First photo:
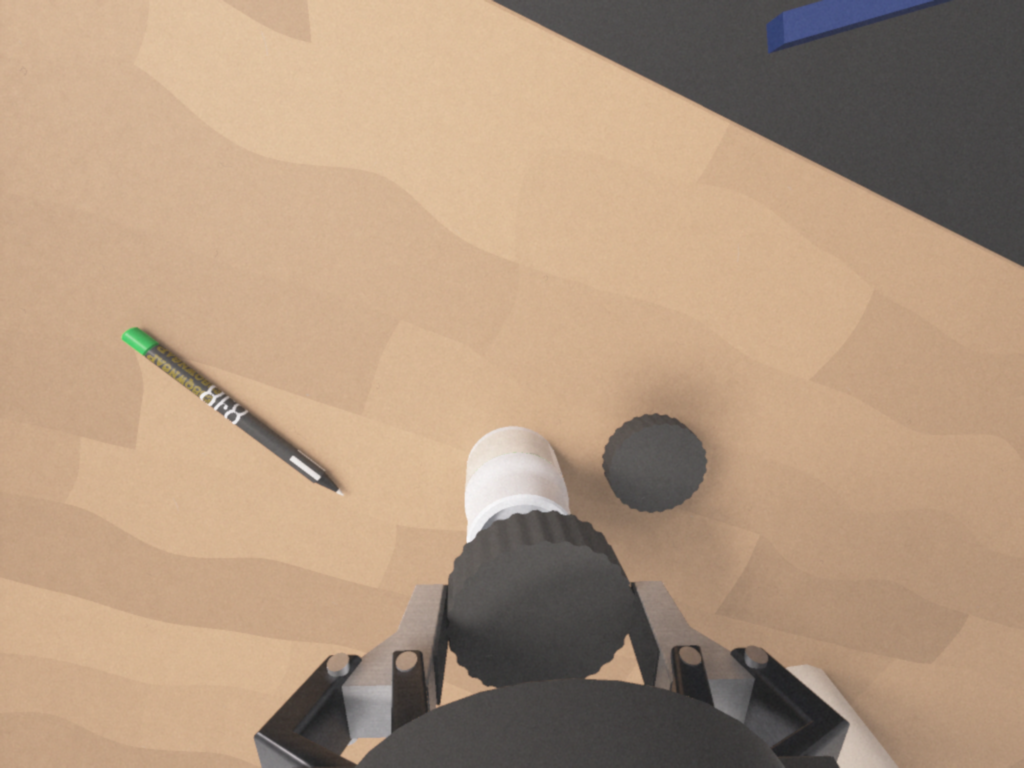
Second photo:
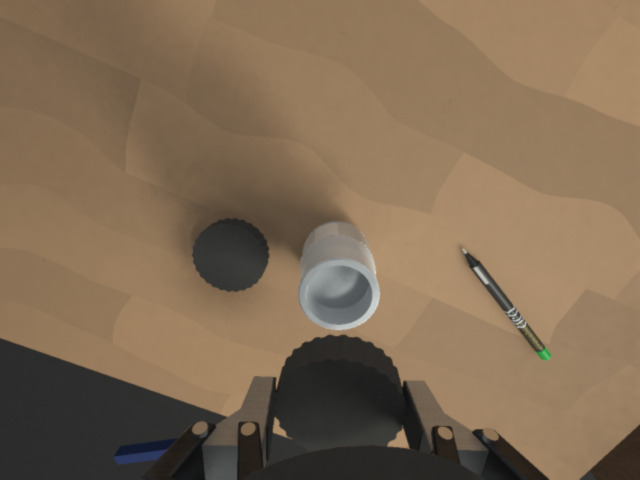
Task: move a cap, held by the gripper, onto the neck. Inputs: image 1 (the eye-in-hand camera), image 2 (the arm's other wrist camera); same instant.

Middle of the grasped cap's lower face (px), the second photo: (339, 384)
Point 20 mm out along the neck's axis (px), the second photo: (340, 317)
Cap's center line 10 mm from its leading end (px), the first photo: (540, 610)
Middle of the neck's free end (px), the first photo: (522, 543)
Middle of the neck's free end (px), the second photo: (338, 296)
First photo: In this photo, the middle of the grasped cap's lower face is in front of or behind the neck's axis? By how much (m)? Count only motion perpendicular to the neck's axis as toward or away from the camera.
In front, 0.0184 m
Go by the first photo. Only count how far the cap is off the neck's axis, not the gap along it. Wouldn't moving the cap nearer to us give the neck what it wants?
No
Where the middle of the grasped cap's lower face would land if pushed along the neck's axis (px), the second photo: (336, 325)
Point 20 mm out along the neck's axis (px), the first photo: (527, 579)
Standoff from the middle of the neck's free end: 0.0428 m
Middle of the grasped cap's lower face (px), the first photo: (534, 584)
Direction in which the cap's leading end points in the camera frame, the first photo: [-0.12, -0.30, 0.95]
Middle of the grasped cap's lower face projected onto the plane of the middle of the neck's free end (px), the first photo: (521, 503)
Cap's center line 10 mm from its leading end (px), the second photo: (339, 403)
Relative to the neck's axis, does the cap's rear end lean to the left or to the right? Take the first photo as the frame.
Right
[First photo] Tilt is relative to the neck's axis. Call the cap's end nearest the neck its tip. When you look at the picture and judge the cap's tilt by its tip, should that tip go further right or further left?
The tip should go further right.
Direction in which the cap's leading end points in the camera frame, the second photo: [0.08, -0.35, 0.94]
